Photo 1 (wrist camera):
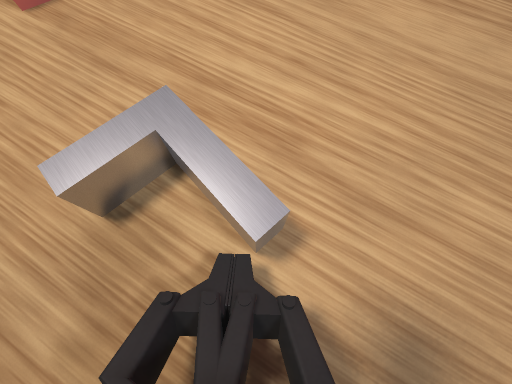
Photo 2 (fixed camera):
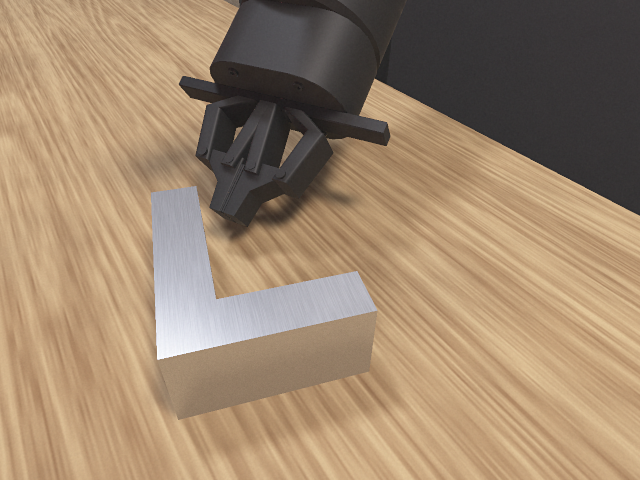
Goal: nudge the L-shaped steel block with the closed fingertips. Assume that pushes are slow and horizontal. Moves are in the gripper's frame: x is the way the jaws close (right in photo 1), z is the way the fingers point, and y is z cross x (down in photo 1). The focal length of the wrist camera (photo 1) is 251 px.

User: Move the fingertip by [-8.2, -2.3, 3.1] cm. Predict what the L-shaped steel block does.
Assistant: It slides, and turns clockwise by about 20° (seen from above).

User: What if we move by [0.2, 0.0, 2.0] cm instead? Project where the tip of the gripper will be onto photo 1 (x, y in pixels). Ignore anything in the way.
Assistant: [242, 234]

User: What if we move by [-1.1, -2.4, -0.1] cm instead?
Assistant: [205, 224]

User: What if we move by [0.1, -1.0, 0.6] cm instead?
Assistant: [237, 240]

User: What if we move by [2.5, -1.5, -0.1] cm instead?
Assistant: [296, 245]
